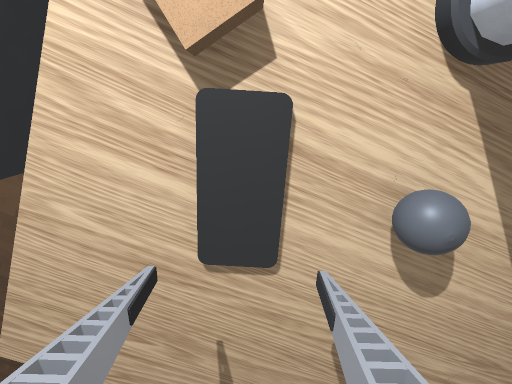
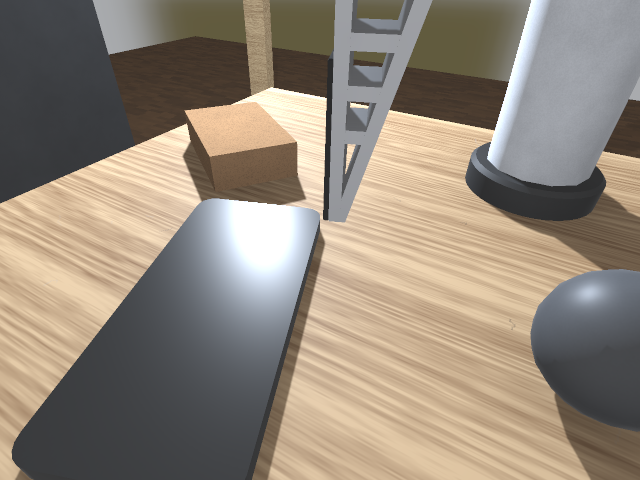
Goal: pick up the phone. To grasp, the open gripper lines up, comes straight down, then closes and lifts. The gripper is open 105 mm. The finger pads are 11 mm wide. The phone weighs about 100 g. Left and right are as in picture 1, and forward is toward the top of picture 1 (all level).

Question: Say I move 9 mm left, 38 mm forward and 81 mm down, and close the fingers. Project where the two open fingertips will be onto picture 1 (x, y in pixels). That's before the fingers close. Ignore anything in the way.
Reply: (174, 182) and (290, 186)

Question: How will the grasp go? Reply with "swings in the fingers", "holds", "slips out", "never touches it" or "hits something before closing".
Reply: holds

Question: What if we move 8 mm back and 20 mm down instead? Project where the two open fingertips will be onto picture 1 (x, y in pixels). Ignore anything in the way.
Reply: (168, 266) and (310, 270)

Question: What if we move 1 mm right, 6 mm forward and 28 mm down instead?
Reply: (171, 243) and (310, 247)

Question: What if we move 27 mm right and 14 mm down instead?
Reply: (202, 261) and (350, 265)

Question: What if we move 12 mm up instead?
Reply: (149, 285) and (320, 290)

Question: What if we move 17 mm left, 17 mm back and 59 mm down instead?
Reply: (164, 248) and (281, 251)

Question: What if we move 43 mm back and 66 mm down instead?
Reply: (188, 268) and (298, 271)

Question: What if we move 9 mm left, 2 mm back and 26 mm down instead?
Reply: (158, 254) and (297, 258)
